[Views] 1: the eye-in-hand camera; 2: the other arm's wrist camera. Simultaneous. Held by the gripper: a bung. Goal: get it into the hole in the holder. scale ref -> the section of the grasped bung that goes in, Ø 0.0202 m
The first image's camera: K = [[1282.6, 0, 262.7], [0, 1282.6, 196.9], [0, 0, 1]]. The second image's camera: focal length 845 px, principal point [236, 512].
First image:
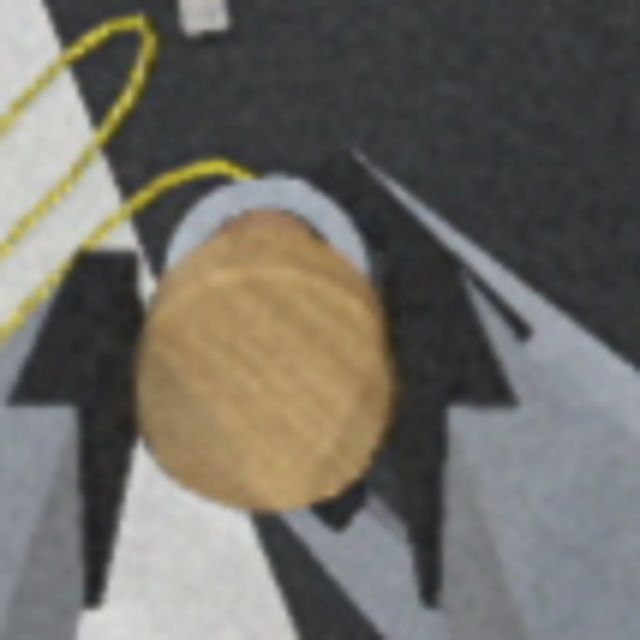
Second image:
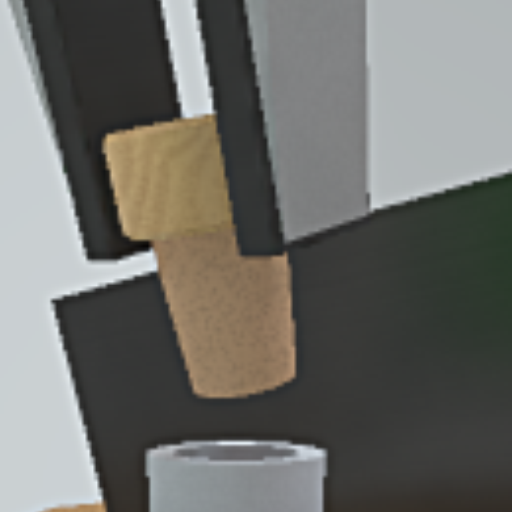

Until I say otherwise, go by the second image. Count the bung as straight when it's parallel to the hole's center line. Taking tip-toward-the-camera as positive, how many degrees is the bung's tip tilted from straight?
-14 degrees
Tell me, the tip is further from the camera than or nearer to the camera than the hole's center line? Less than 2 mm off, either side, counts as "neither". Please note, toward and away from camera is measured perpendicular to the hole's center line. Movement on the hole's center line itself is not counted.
neither
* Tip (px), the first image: [262, 270]
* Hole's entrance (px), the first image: [266, 280]
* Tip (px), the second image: [244, 379]
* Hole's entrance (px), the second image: [236, 451]
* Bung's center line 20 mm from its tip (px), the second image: [222, 256]
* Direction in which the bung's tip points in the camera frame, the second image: [0.18, 0.89, 0.42]
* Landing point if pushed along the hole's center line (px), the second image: [244, 451]
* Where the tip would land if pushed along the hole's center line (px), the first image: [266, 267]
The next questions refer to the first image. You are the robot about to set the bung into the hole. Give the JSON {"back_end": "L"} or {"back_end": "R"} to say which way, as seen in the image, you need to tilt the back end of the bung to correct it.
{"back_end": "L"}
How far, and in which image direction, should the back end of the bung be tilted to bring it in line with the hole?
3° to the left
